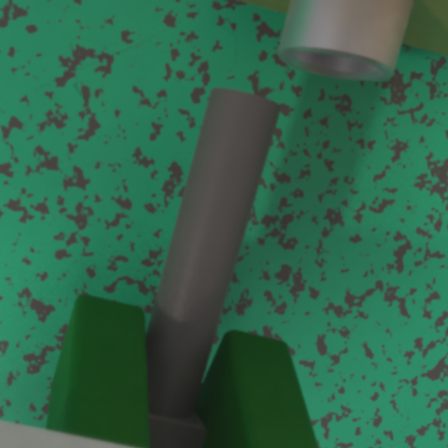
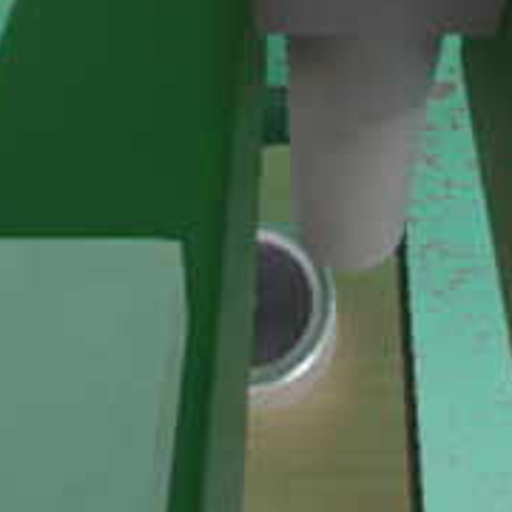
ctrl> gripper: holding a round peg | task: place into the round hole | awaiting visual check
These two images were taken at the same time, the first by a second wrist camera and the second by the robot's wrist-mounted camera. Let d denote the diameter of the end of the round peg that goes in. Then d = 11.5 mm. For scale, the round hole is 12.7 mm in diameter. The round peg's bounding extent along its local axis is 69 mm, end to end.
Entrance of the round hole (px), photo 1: (333, 66)
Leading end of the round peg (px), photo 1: (246, 98)
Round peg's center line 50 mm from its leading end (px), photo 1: (164, 394)
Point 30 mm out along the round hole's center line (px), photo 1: (282, 264)
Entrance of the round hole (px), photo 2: (251, 299)
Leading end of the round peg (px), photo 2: (349, 213)
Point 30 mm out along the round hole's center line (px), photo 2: (218, 198)
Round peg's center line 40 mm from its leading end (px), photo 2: (364, 29)
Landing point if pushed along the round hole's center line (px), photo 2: (350, 233)
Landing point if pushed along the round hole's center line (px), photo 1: (255, 57)

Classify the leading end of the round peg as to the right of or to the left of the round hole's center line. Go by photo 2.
Right

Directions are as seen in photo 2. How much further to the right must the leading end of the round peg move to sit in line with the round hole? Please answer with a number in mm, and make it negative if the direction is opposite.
-11.4

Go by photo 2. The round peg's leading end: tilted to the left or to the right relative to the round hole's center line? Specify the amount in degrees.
Left, 2°

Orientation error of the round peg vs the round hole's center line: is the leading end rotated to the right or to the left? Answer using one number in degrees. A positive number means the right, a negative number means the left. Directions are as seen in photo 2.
-2

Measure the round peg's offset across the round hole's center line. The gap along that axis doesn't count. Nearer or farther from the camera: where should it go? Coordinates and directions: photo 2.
nearer

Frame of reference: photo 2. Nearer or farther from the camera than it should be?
farther

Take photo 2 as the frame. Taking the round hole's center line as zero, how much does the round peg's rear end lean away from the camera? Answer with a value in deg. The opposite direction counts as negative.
-1
